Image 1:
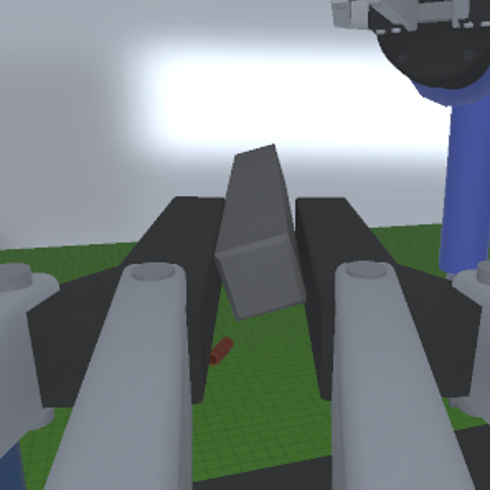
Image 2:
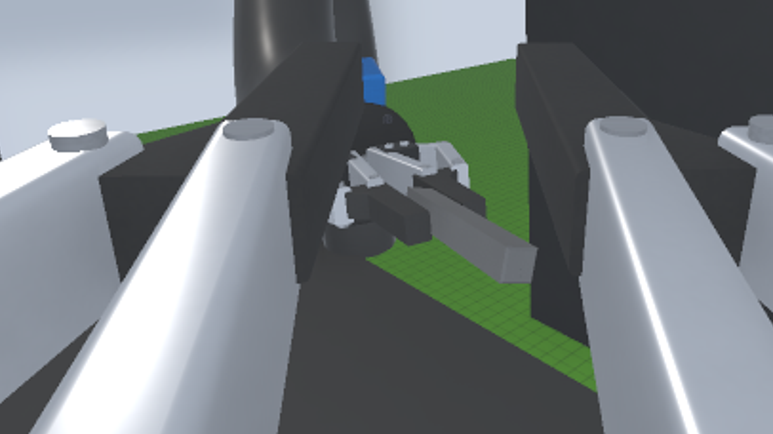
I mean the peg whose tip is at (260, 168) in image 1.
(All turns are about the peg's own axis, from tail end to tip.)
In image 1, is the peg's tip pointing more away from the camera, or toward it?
away
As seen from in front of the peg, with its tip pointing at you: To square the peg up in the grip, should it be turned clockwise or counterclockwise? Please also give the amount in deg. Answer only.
counterclockwise, 16°
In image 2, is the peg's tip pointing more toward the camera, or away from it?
toward
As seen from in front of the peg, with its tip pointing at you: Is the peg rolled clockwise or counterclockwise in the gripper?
clockwise
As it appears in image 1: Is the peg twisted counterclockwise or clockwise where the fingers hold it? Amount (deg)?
counterclockwise, 16°
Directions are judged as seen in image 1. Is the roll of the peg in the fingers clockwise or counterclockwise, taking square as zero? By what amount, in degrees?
counterclockwise, 16°
